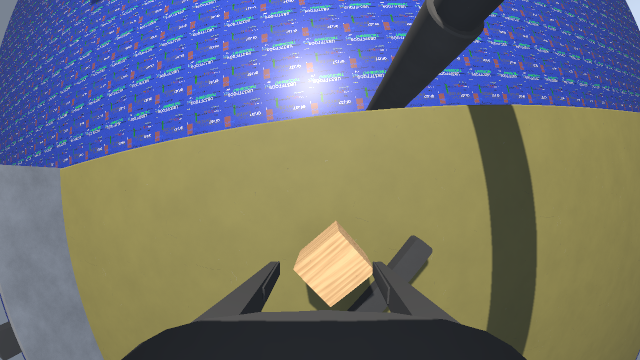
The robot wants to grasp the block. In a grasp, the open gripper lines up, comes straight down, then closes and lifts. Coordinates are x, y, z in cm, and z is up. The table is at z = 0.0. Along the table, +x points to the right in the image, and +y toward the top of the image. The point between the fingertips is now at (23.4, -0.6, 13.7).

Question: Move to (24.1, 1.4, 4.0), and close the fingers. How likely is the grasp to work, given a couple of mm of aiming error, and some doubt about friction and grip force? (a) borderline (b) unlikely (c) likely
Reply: b
